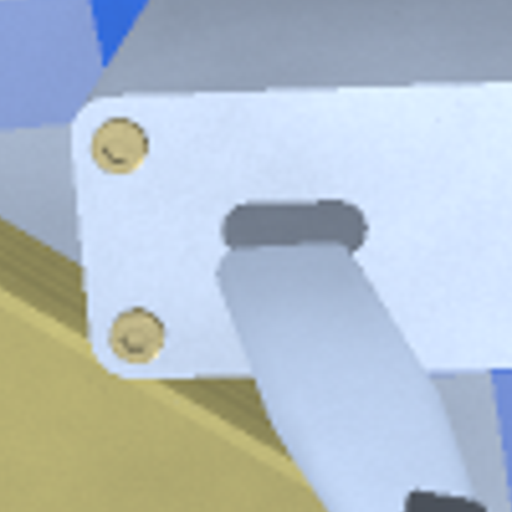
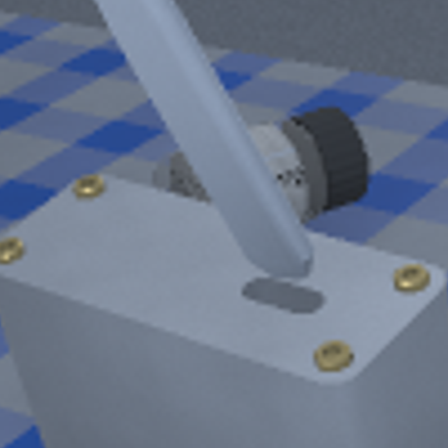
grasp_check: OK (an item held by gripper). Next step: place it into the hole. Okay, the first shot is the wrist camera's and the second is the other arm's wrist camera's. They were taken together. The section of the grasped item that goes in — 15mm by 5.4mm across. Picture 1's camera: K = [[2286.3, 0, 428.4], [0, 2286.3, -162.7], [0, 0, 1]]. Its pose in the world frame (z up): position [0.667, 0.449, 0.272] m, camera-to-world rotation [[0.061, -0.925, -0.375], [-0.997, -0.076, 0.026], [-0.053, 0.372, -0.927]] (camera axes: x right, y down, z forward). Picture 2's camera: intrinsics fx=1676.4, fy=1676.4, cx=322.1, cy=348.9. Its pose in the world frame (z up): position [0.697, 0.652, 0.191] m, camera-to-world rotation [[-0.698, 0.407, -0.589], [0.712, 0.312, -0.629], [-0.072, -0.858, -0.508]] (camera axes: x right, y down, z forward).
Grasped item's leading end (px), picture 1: [281, 260]
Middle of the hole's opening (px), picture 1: [294, 229]
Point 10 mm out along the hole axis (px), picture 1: [282, 266]
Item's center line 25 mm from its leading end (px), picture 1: [315, 328]
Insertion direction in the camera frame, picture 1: [0.06, -0.22, 0.97]
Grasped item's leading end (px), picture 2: [291, 272]
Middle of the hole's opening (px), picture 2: [283, 295]
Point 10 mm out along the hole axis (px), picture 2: [272, 246]
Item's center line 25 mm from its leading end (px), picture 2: [221, 152]
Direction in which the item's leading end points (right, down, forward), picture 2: [0.44, 0.74, 0.50]
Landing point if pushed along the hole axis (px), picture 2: [295, 290]
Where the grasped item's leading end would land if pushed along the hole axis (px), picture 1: [285, 246]

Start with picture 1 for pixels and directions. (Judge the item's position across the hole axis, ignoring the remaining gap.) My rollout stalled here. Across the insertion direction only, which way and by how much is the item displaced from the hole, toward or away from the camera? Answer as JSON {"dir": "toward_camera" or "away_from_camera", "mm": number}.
{"dir": "away_from_camera", "mm": 2.2}

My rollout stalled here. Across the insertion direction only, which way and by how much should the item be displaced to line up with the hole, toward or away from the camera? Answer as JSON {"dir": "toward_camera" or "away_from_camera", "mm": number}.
{"dir": "toward_camera", "mm": 2.2}

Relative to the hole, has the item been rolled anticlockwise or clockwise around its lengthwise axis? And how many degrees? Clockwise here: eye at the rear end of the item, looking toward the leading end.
3° clockwise

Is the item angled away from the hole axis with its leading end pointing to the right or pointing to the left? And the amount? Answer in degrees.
12° left

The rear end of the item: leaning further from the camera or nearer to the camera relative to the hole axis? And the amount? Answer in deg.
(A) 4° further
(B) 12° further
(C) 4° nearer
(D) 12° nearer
D

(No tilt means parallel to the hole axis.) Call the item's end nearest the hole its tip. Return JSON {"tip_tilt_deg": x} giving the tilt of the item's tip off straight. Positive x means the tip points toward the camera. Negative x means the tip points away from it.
{"tip_tilt_deg": -12}

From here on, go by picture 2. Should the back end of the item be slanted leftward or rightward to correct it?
It should be slanted rightward.

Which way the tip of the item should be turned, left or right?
It should be turned to the left.
